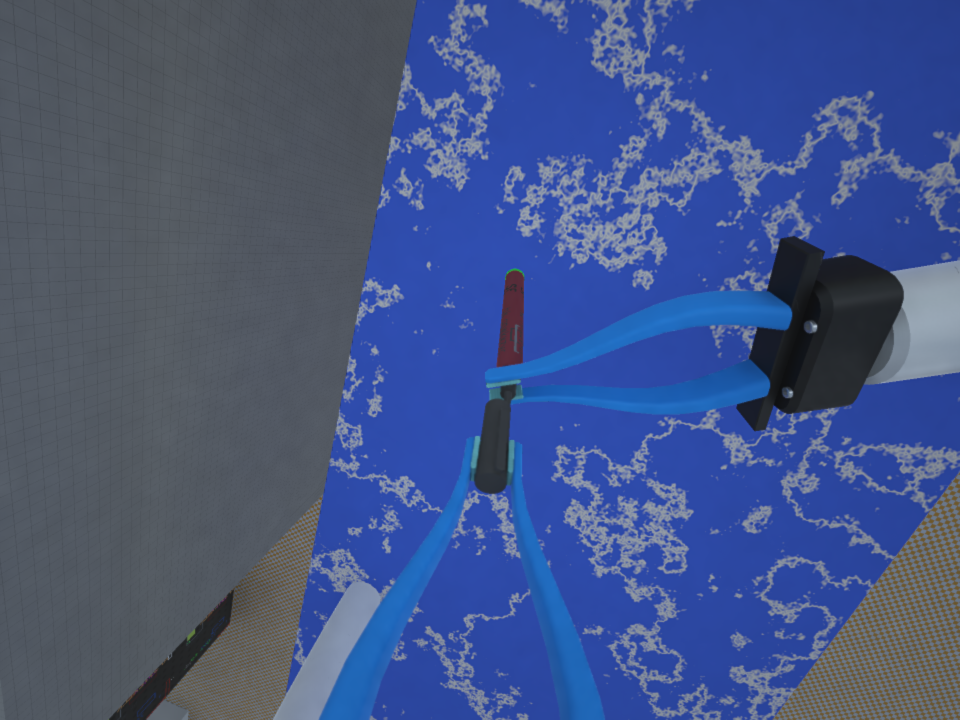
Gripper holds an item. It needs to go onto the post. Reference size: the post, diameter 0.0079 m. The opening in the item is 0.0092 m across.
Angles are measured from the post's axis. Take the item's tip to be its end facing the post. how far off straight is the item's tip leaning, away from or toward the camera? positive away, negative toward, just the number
+2.5°
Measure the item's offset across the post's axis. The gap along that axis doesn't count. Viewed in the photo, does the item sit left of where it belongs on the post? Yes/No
Yes
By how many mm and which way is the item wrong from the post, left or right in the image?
4.0 mm left
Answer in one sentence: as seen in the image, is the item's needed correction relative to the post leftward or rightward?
Its needed correction is rightward.
